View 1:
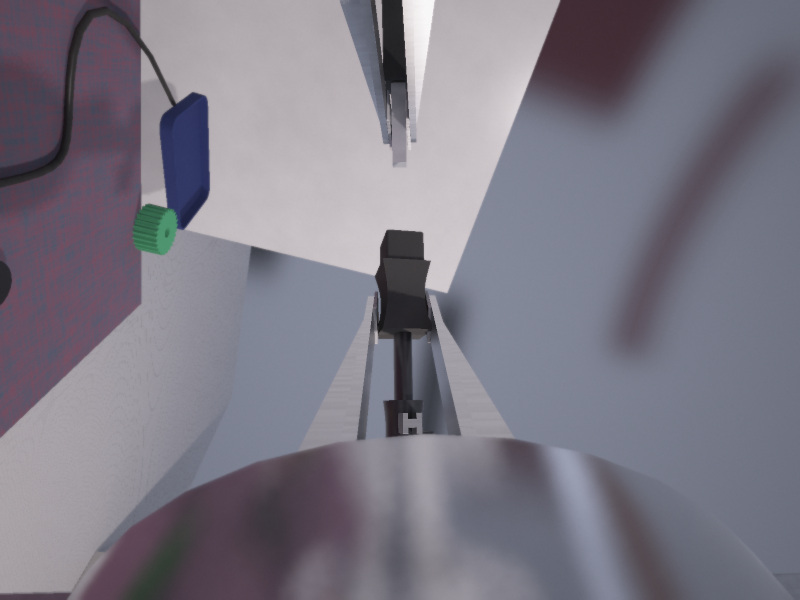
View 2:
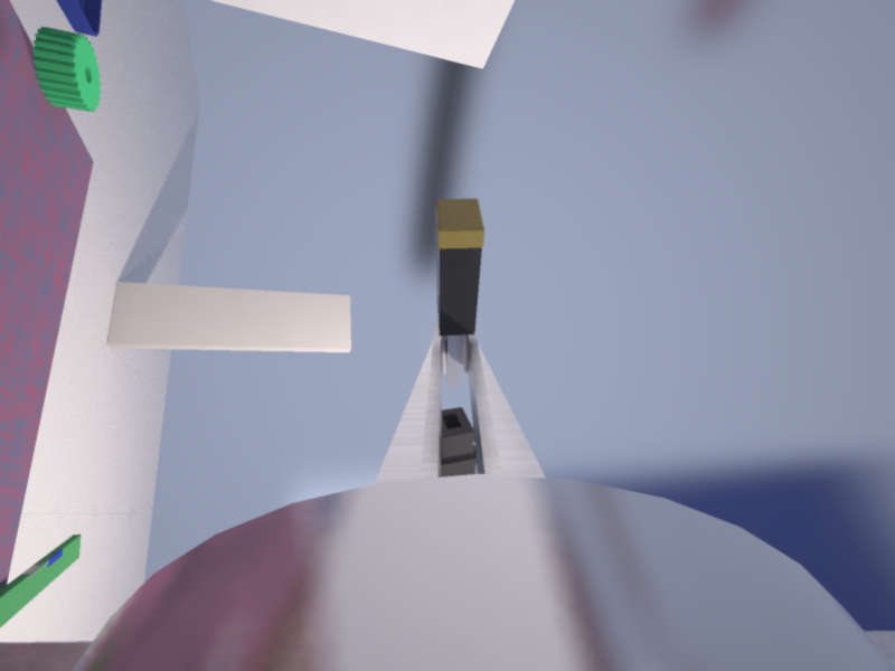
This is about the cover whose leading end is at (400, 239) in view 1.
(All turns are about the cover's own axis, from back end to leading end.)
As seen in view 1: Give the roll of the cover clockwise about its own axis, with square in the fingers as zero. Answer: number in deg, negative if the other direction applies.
11.0
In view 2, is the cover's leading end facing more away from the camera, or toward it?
toward
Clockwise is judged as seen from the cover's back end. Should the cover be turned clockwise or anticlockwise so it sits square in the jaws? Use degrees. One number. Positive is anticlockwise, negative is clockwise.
11.0
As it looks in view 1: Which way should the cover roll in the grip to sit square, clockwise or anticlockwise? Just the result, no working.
anticlockwise
